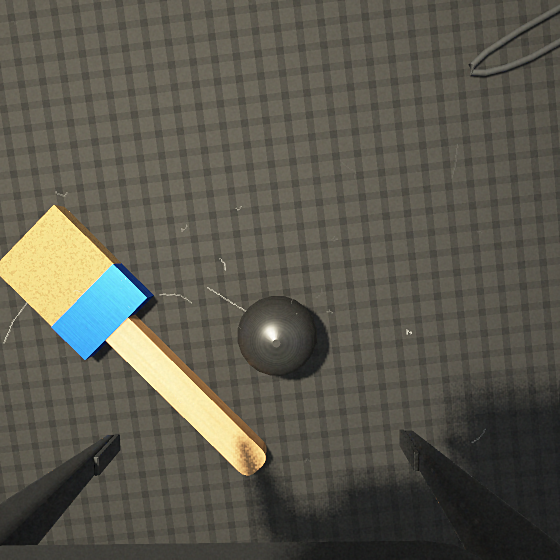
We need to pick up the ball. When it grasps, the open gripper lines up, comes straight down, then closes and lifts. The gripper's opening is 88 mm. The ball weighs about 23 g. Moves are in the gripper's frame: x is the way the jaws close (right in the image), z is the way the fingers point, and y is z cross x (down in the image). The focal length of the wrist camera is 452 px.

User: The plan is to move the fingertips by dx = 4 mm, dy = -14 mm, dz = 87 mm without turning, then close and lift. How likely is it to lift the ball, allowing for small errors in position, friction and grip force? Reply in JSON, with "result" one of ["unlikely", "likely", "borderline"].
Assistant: {"result": "borderline"}
